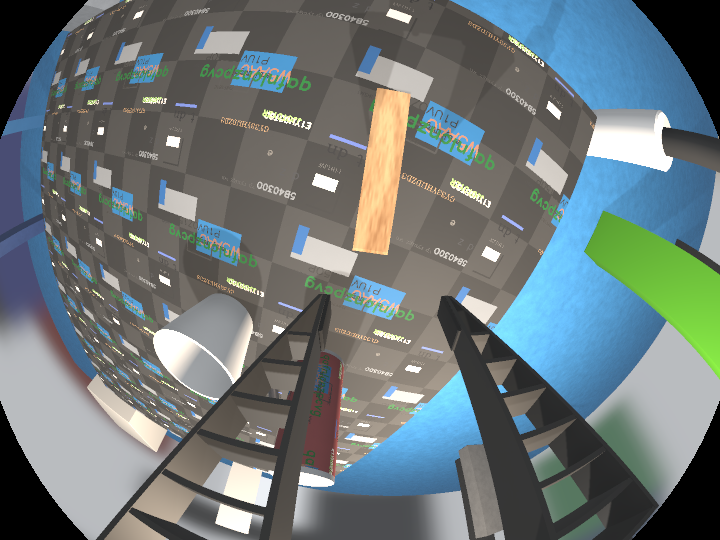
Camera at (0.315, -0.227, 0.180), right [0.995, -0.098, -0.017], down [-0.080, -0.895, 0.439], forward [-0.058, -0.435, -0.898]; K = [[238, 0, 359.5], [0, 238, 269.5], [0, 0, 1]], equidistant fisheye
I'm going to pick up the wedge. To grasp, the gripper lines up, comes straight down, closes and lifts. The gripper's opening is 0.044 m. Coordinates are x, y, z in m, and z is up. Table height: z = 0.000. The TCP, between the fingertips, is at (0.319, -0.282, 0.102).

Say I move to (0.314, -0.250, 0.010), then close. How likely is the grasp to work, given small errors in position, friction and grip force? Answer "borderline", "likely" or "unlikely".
borderline

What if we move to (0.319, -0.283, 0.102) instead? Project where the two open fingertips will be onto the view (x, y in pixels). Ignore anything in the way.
(332, 307) and (439, 308)

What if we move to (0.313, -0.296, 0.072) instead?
(330, 295) and (411, 296)

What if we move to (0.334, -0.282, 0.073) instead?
(367, 269) and (450, 271)

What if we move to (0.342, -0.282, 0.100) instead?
(387, 297) and (485, 297)
